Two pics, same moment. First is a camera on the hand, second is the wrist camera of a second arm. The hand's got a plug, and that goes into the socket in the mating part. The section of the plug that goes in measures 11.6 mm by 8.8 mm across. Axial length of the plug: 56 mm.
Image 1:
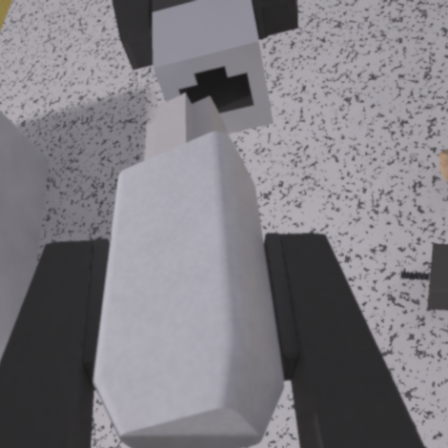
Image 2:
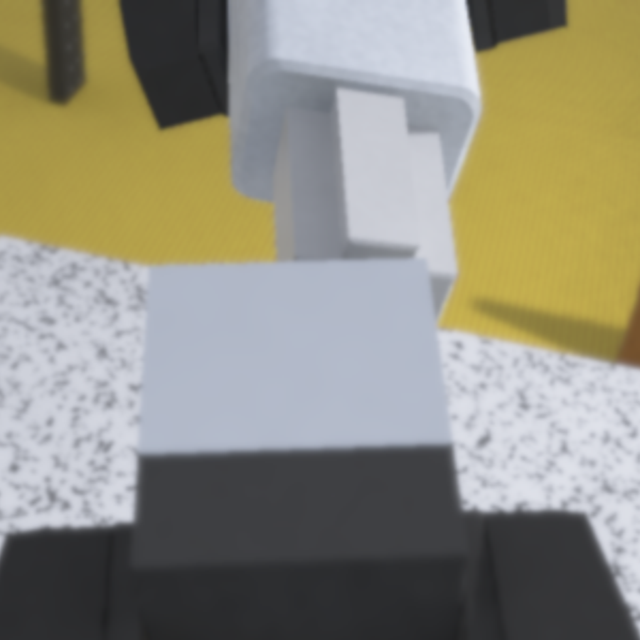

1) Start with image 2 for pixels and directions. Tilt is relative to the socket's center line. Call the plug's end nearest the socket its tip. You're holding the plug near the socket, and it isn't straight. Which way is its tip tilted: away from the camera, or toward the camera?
away
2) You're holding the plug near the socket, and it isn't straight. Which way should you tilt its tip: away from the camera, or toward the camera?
toward
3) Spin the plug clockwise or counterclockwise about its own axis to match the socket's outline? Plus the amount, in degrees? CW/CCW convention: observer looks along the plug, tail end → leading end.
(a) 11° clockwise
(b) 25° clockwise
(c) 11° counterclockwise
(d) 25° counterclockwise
a
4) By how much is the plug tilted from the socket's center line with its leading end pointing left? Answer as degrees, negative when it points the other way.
0
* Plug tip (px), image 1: (187, 125)
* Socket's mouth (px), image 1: (217, 97)
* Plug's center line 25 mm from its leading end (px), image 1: (188, 228)
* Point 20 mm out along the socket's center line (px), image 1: (226, 182)
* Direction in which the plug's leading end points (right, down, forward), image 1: [-0.05, -0.76, 0.65]
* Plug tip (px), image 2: (367, 300)
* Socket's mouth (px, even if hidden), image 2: (292, 363)
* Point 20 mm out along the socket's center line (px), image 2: (285, 186)
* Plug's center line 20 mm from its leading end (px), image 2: (349, 105)
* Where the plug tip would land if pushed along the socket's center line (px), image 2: (372, 357)
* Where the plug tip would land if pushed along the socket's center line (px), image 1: (185, 103)
